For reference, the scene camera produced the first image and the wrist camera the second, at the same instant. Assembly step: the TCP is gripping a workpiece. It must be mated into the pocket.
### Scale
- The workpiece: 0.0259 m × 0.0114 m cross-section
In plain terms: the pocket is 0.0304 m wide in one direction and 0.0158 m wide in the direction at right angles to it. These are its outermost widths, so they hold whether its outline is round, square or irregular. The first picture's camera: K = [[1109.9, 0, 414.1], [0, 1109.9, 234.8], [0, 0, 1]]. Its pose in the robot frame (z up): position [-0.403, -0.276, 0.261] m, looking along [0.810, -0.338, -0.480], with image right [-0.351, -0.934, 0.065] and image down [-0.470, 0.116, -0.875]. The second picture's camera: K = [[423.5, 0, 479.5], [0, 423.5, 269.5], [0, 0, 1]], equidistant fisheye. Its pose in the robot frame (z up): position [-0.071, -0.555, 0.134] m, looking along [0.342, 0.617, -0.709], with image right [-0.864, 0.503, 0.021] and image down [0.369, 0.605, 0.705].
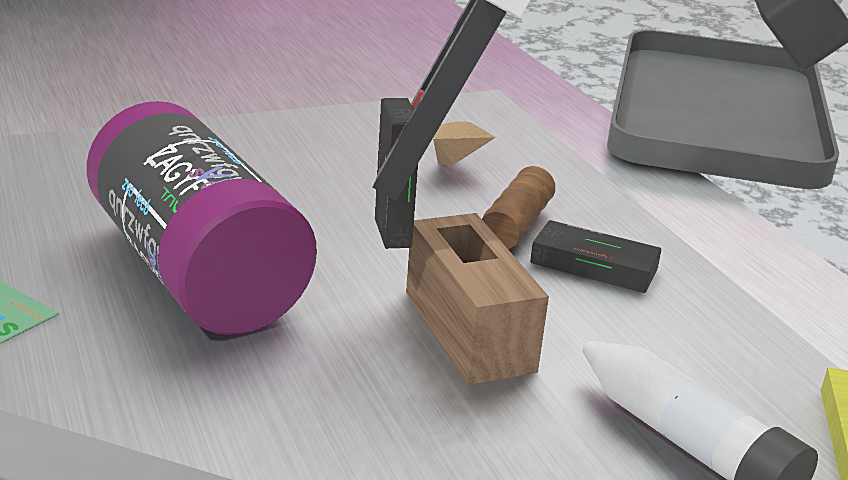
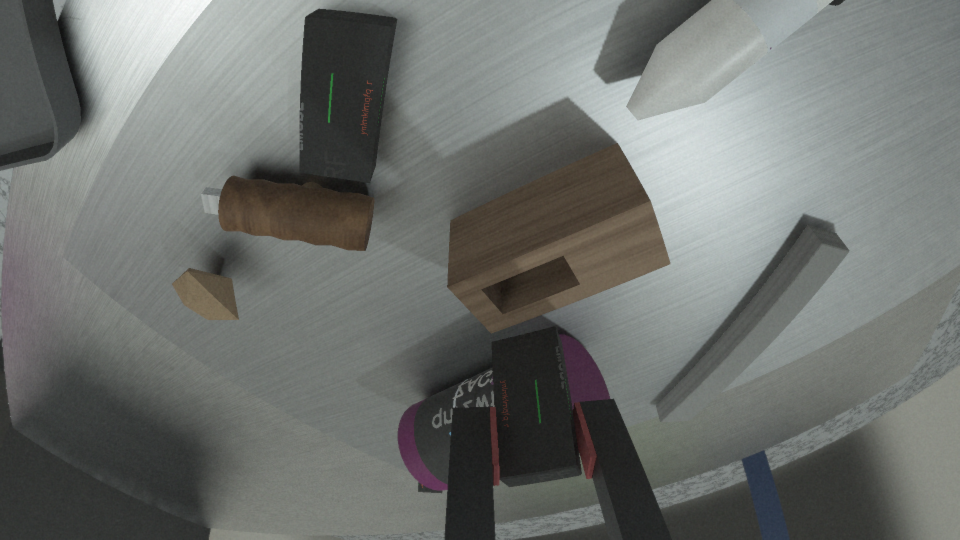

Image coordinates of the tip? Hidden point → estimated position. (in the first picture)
[392, 233]

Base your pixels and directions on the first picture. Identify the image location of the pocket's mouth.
[466, 243]

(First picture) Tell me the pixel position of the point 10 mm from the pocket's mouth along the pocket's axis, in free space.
[468, 222]

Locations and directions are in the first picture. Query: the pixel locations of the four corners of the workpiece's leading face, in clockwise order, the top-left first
[376, 220], [399, 219], [410, 247], [386, 248]

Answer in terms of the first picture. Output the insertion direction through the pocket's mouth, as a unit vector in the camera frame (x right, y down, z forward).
[-0.06, 0.87, 0.48]

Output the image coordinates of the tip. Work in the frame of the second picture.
[526, 340]

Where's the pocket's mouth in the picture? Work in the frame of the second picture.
[531, 286]

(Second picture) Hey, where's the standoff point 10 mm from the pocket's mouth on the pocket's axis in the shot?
[534, 309]

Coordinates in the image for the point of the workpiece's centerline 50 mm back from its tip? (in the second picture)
[539, 460]

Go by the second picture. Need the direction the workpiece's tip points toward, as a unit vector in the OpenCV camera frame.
[-0.02, -0.71, 0.71]

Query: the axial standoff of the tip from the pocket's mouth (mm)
0 mm

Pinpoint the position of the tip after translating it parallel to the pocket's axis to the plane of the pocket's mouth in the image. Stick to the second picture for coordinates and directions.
[526, 340]

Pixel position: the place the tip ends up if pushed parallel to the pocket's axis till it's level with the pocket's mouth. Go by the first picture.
[392, 234]

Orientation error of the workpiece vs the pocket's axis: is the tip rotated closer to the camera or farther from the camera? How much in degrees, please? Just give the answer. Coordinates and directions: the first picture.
0°

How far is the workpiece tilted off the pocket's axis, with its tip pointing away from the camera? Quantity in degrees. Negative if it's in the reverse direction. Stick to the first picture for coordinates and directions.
0

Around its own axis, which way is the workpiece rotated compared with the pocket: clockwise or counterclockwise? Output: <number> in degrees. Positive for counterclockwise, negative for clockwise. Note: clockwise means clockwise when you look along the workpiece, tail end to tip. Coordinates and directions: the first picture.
-9

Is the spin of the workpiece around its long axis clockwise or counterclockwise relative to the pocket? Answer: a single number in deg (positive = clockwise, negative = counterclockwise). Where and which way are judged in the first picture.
+9

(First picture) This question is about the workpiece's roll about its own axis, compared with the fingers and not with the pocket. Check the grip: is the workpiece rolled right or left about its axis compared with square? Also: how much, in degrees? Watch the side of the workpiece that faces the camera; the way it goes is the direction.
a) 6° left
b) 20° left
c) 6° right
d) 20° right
d

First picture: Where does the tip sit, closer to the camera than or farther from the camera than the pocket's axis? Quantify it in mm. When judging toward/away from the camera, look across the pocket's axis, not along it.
farther, 3 mm

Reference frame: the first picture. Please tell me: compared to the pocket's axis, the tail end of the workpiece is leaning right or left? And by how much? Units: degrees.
0°

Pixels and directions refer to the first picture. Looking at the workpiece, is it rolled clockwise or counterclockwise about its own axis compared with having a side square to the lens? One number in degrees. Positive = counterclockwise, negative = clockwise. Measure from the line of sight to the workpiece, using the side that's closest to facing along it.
+12
